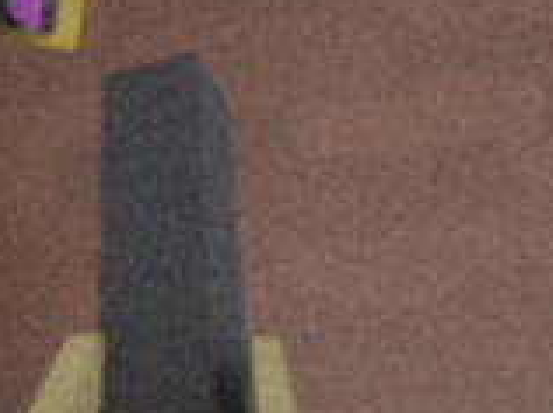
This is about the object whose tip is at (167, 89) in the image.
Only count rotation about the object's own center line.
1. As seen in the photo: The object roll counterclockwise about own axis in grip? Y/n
yes
